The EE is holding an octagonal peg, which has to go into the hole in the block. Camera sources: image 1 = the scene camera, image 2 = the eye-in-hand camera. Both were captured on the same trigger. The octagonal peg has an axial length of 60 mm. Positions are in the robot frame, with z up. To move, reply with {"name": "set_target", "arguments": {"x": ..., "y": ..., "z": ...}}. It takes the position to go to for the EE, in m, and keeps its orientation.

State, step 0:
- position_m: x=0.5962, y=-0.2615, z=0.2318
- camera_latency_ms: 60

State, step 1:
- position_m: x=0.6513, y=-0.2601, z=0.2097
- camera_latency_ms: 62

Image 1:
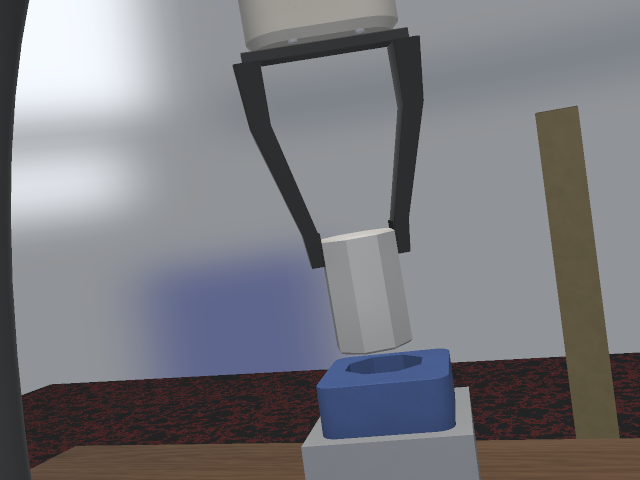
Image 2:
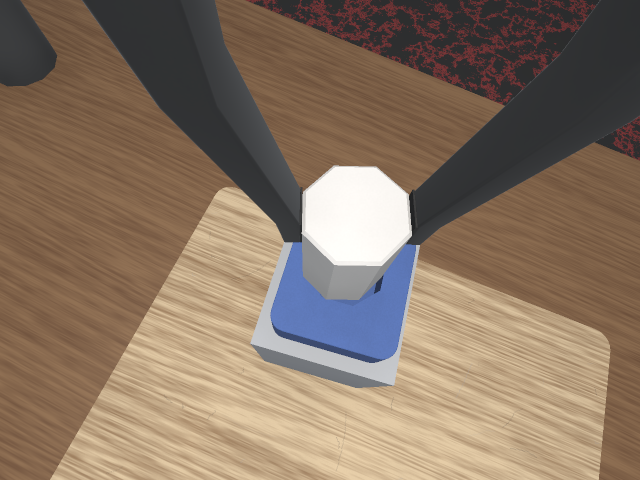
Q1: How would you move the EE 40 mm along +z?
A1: {"name": "set_target", "arguments": {"x": 0.6513, "y": -0.2601, "z": 0.2497}}

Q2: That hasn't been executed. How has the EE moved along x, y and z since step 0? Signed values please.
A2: x=0.0551, y=0.0014, z=-0.0221
